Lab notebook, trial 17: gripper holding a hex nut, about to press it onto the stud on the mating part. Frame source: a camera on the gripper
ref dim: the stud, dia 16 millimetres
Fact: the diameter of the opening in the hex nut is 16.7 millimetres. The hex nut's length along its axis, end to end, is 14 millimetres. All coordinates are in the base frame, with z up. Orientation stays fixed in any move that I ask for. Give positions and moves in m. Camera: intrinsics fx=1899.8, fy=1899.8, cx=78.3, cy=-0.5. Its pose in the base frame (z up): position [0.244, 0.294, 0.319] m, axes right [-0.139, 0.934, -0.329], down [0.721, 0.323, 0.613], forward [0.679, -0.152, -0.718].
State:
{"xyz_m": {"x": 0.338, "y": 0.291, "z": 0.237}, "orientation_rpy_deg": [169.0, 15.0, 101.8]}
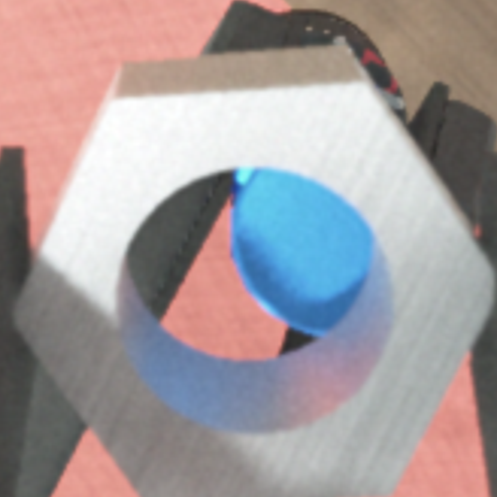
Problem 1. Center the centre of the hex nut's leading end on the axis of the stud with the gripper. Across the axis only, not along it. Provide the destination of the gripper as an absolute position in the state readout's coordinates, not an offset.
{"x": 0.338, "y": 0.298, "z": 0.236}

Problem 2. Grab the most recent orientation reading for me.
[169.0, 15.0, 101.8]
